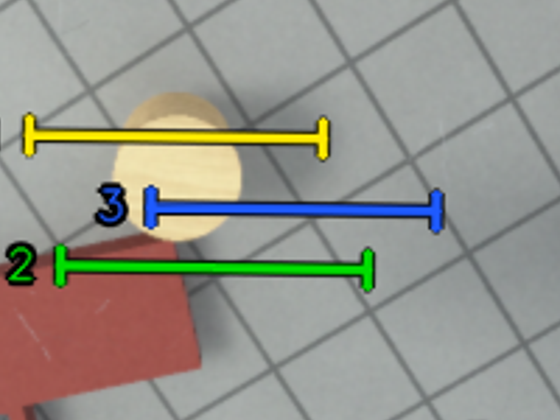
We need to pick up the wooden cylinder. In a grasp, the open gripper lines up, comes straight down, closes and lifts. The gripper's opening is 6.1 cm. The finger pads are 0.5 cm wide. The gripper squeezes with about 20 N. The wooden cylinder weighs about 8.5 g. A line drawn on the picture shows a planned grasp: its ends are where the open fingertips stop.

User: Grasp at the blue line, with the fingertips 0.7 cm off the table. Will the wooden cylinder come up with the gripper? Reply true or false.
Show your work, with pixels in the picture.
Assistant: Open fingertips: (151, 207) and (436, 211)
Way in: a finger hits the wooden cylinder at (149, 228).
Answer: false
